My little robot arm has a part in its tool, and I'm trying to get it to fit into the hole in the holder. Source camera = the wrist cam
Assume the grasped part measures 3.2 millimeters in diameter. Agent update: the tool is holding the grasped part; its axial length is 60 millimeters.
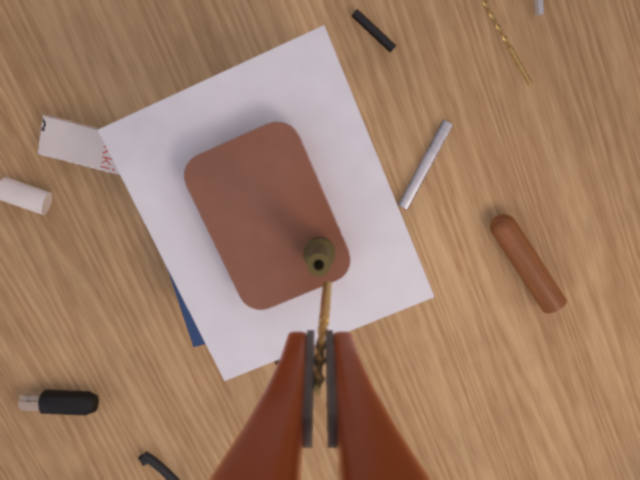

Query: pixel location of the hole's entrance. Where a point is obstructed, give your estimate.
(318, 265)

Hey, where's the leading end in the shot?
(327, 285)

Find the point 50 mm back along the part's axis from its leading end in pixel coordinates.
(319, 366)

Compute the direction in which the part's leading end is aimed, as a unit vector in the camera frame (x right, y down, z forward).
[0.05, -0.33, 0.94]

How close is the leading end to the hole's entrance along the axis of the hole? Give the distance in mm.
Can't tell exactly when looking along the axis: probably 4 to 24 mm. A look from the side would settle it.

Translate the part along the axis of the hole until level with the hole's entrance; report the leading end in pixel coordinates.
(327, 276)

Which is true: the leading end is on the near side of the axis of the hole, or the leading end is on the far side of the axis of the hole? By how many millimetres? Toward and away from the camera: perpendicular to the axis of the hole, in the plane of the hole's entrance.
far side, 4.2 mm

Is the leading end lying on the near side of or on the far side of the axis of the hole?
far side

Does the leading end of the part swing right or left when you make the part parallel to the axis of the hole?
left

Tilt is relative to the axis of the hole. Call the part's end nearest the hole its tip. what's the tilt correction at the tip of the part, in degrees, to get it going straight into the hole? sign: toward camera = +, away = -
-8°

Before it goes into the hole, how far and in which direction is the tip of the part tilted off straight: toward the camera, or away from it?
8° toward the camera
